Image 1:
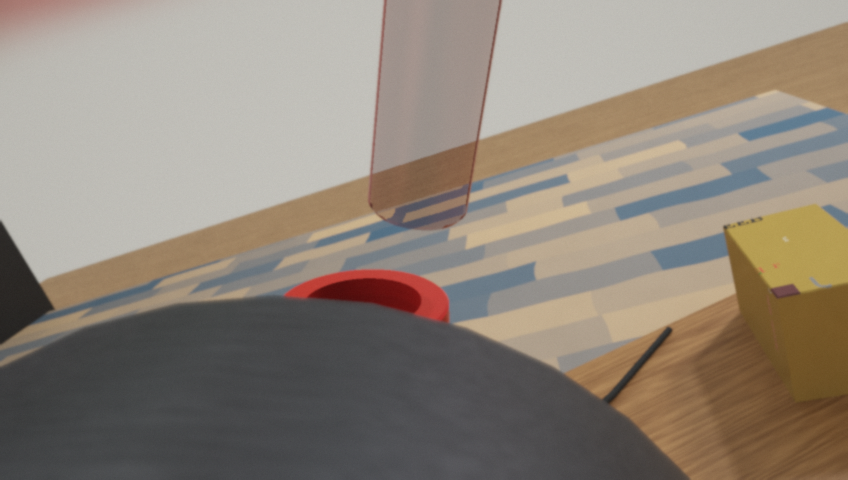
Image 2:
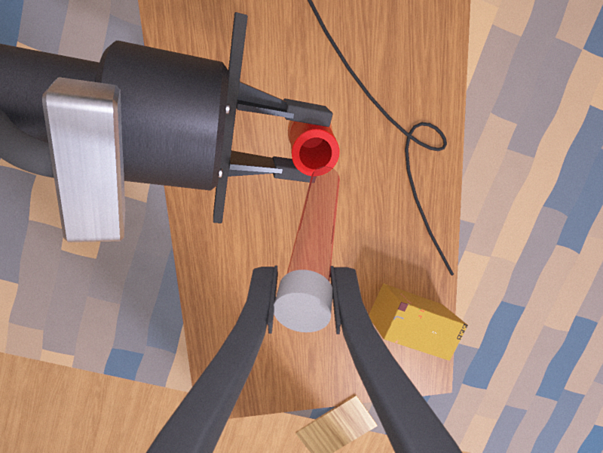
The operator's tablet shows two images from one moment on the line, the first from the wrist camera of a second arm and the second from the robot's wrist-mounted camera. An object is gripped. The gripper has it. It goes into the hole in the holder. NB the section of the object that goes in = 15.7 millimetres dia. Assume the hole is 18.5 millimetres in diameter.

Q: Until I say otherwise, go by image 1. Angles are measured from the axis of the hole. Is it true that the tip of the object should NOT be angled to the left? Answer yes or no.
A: yes

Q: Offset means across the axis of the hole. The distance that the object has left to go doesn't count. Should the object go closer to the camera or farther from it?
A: Closer

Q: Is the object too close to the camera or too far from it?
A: Too far

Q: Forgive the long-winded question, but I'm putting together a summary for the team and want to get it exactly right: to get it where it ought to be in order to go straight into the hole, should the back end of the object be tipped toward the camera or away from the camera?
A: Away

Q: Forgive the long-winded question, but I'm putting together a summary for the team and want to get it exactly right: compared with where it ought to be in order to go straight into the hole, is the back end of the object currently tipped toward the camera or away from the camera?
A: Toward

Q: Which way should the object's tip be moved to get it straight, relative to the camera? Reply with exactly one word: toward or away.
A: toward

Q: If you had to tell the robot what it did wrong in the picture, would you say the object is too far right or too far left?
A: I'd say it's too far right.

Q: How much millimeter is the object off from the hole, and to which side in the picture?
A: 9.1 mm to the right

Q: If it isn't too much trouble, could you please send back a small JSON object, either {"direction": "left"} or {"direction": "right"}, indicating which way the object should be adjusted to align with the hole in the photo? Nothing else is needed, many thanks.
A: {"direction": "left"}
